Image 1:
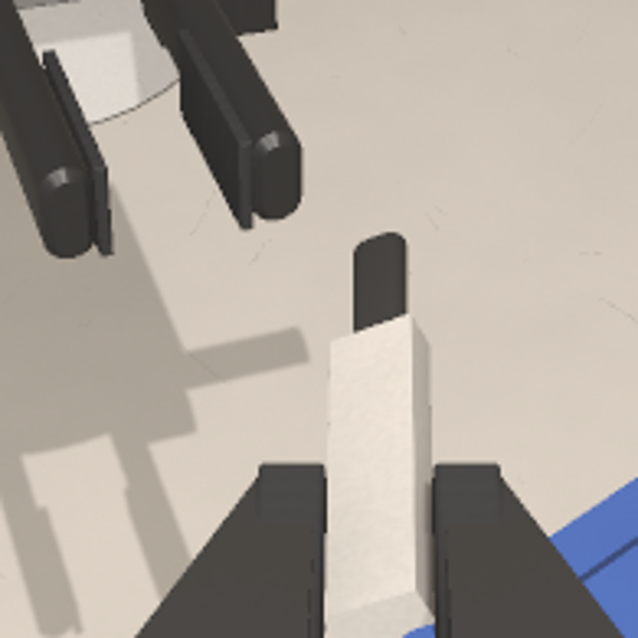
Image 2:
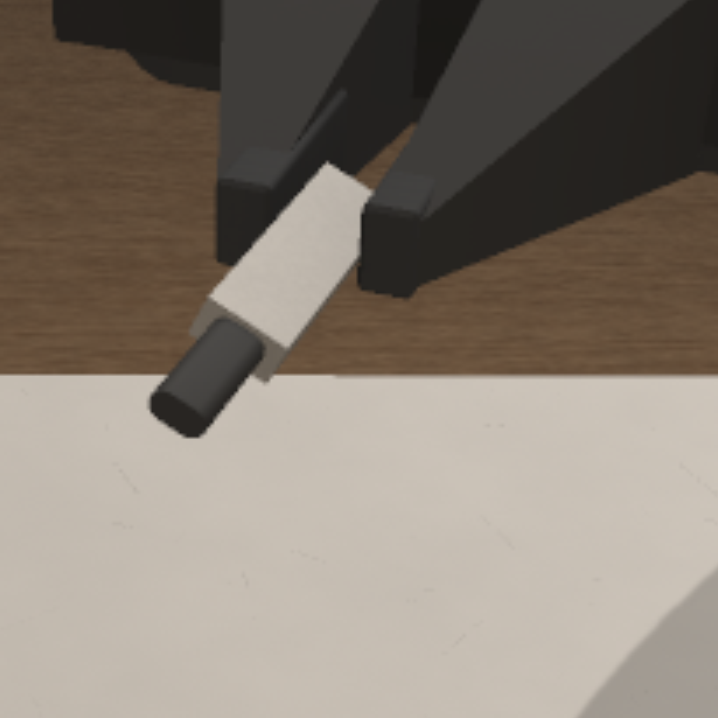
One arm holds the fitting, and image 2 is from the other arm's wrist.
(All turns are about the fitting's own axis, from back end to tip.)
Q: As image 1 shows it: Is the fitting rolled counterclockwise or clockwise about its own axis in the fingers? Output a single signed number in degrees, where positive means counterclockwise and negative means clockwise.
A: 24.9
